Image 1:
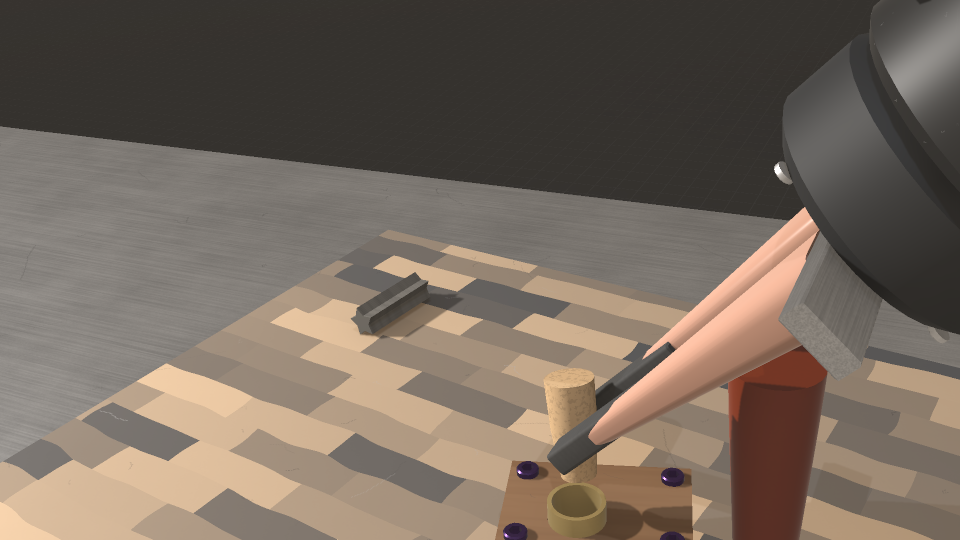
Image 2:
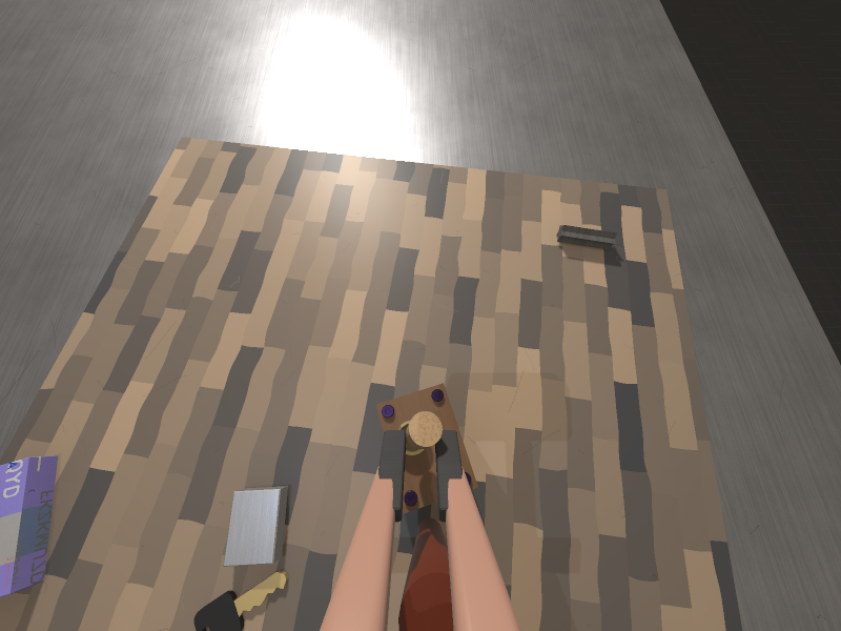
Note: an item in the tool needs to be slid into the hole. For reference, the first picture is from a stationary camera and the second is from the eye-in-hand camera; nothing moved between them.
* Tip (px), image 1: (578, 474)
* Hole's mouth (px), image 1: (576, 500)
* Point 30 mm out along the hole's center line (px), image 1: (573, 412)
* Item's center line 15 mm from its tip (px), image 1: (573, 425)
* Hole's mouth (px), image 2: (412, 437)
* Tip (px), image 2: (416, 437)
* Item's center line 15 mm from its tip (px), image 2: (420, 433)
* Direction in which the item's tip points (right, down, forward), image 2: [-0.14, 0.47, 0.87]
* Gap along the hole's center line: 8 mm
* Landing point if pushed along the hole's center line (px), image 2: (416, 437)
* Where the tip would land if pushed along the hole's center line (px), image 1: (579, 496)
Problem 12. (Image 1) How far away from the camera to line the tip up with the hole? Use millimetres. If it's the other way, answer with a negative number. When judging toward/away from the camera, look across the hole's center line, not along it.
-2
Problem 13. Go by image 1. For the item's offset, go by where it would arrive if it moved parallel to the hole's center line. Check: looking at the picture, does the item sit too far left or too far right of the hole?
Too far right
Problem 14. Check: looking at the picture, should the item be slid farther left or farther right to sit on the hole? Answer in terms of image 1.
Farther left
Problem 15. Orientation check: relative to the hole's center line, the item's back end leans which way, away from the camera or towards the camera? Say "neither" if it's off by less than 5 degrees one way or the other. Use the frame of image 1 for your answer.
Away
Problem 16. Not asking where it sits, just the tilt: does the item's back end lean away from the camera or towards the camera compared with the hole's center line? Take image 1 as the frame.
Away
